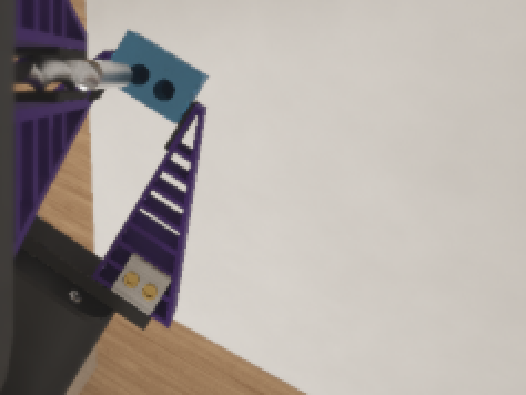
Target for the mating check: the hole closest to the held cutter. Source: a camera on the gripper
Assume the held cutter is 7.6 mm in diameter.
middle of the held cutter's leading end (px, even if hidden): (120, 74)
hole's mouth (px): (138, 74)
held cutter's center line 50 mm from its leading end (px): (71, 74)
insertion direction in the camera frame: [0.13, 0.01, 0.99]
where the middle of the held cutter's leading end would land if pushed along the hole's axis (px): (138, 74)
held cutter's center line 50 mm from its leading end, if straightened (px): (71, 74)

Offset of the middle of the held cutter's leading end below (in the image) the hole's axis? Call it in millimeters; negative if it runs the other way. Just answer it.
0
